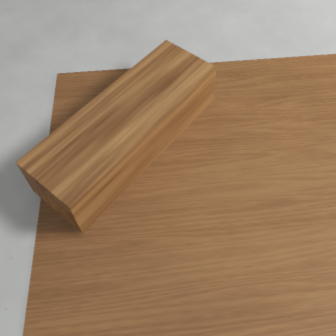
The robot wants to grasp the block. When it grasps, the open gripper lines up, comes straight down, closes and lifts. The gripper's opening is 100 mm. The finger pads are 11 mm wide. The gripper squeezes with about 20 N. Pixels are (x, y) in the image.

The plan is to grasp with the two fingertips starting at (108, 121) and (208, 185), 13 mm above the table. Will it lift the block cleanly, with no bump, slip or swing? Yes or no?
No
